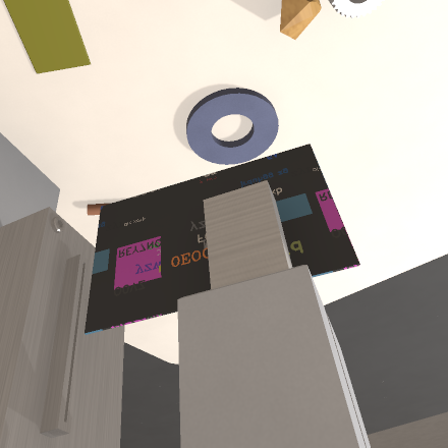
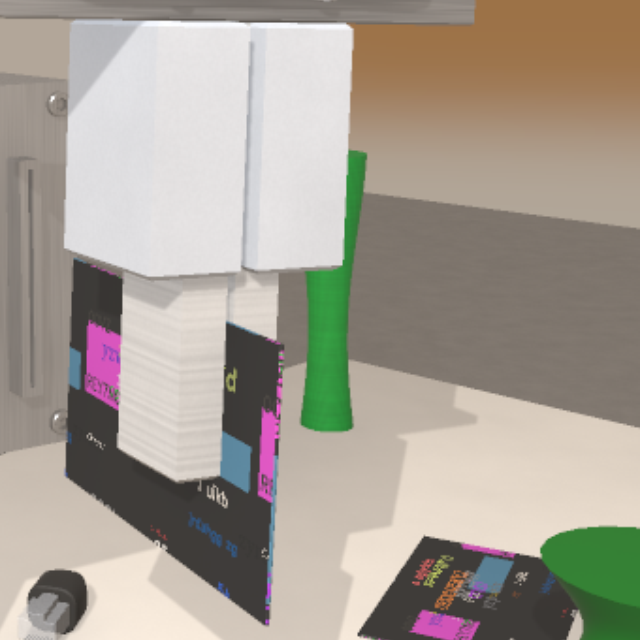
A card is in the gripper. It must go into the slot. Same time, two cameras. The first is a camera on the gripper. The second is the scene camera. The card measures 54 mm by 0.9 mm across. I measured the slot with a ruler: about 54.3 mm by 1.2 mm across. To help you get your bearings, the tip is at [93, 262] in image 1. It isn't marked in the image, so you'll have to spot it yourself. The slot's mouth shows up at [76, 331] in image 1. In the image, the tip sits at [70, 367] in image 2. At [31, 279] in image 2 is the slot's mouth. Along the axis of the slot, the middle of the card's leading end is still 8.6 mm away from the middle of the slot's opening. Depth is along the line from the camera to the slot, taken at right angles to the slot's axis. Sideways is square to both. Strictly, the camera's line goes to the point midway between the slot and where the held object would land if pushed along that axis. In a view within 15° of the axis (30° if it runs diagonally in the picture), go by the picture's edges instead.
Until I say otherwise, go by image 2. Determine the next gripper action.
Tilt the card's tail end 3° up in the image and 6° away from the camera, pivoting on its tip. Turn it 3° counterclockwise, as seen from its tail end. Shift the card 16.4 mm up in the image and 13.9 mm toward the camera. Then slide it straight in.
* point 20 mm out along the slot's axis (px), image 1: [127, 314]
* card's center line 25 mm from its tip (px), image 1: [158, 244]
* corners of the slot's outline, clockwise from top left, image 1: [83, 264], [85, 265], [67, 418], [64, 417]
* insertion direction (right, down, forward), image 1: [-0.89, 0.38, 0.24]
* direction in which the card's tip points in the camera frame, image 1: [-0.94, 0.30, 0.16]
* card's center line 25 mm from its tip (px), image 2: [119, 396]
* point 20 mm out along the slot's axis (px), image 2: [76, 295]
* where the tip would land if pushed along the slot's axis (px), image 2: [51, 359]
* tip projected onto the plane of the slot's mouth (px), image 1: [73, 270]

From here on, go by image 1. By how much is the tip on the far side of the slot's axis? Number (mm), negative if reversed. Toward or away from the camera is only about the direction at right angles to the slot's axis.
8.1

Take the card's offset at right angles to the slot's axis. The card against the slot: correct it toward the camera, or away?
toward the camera

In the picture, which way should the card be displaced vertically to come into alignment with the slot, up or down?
Down

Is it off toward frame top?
Yes

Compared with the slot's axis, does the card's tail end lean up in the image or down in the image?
down

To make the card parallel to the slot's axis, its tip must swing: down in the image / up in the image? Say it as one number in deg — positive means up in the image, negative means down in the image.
-4
